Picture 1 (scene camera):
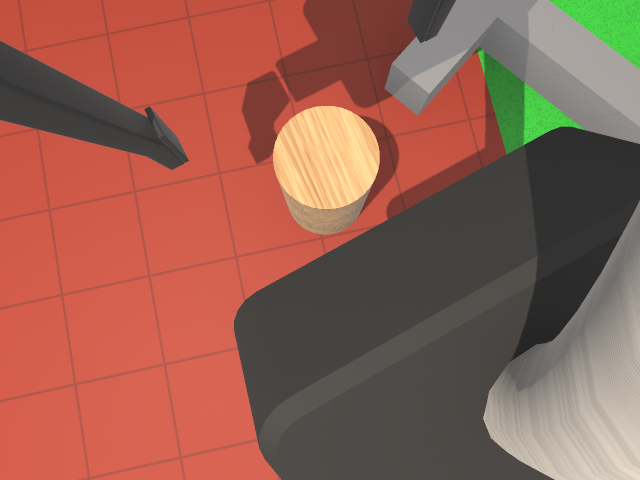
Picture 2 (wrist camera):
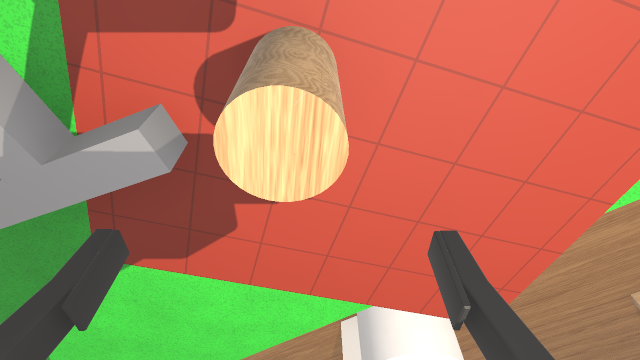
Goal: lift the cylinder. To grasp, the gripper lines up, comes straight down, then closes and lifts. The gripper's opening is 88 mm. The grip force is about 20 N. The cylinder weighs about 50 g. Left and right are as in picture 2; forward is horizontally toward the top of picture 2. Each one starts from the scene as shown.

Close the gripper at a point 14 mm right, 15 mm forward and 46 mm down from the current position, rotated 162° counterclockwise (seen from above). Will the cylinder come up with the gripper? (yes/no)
yes

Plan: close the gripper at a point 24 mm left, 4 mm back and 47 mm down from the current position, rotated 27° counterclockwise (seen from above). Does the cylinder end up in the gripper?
No.

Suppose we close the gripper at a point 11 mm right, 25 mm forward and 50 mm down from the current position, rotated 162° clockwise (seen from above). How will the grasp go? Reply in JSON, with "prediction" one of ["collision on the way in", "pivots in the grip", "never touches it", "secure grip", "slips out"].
{"prediction": "secure grip"}

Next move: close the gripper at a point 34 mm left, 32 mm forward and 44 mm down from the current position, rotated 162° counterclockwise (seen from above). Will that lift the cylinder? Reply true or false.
false

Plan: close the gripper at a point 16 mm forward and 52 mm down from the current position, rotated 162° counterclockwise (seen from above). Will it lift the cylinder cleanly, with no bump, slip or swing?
Yes.

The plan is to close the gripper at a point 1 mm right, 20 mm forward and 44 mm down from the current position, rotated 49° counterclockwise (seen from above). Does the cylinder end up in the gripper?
Yes

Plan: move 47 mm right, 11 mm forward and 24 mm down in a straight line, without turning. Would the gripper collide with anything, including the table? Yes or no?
Yes

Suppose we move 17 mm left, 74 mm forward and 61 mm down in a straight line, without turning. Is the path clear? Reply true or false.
true

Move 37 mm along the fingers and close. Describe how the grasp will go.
It slips out as the fingers close.

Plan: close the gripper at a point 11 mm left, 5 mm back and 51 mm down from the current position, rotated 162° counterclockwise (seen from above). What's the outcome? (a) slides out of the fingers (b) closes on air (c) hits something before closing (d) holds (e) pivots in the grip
b

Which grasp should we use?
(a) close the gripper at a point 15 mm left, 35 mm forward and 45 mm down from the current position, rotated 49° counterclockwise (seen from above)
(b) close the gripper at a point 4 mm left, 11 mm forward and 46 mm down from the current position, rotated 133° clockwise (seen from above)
(b)

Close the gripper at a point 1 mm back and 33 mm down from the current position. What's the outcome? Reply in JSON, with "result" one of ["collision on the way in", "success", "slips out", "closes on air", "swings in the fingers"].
{"result": "slips out"}

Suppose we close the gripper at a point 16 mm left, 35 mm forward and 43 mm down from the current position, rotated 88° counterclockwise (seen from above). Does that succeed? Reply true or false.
false

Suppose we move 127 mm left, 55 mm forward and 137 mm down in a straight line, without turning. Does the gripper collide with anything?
Yes.
